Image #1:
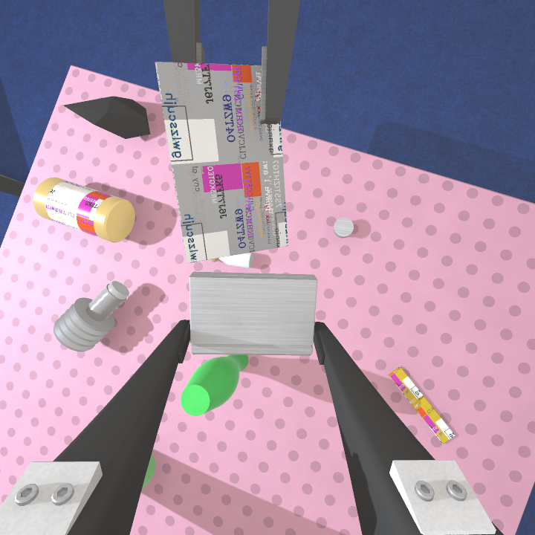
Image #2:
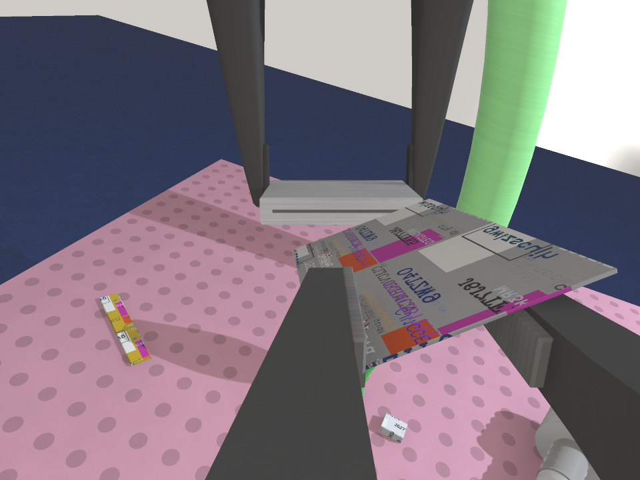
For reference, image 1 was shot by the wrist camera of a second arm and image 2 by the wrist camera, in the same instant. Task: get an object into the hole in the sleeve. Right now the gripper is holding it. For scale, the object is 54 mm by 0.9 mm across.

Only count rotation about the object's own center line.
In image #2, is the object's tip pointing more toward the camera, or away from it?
Away
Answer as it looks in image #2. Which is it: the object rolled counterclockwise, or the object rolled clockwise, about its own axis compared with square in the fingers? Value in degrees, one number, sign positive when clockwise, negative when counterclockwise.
-20
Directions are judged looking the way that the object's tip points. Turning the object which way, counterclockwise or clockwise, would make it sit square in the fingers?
Clockwise
